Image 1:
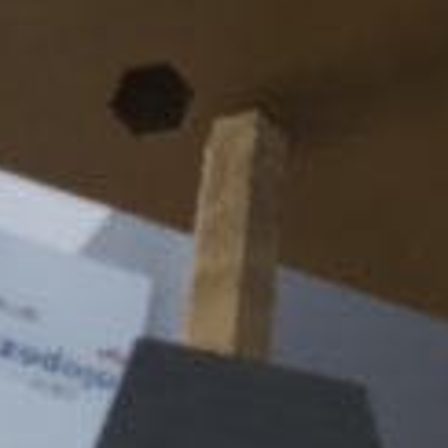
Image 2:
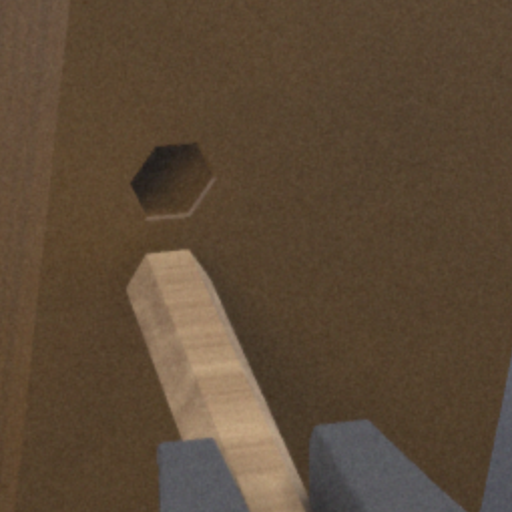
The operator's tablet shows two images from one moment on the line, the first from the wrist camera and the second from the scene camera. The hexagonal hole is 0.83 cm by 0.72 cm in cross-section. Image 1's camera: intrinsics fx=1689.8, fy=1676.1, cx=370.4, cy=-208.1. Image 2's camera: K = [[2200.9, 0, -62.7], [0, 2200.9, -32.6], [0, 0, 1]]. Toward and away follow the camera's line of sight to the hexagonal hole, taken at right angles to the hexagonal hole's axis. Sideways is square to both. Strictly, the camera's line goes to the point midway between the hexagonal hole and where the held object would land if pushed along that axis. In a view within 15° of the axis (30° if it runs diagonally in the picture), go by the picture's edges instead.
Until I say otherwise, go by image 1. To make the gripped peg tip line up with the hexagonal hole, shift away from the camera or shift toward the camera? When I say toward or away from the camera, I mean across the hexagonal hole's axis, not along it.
Toward
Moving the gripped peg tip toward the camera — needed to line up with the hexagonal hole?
Yes
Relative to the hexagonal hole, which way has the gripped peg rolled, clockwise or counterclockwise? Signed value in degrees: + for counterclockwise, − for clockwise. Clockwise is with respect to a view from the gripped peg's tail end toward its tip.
8
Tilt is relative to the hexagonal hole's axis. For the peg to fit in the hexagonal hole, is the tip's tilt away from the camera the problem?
No
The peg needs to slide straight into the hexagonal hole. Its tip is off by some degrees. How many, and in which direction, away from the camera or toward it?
10 degrees, toward the camera.
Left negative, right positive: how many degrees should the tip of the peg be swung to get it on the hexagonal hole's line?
-5°
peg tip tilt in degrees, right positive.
5
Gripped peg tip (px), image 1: (246, 142)
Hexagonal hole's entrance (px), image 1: (153, 100)
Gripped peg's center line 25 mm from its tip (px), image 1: (226, 327)
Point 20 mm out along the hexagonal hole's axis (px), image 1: (147, 202)
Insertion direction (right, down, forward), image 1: [-0.10, -0.25, 0.96]
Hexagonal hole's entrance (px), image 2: (172, 181)
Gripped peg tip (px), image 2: (167, 282)
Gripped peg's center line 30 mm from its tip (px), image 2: (244, 468)
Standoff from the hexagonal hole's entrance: 1.8 mm
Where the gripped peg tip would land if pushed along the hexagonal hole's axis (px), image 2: (160, 273)
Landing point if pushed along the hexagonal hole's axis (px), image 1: (246, 133)
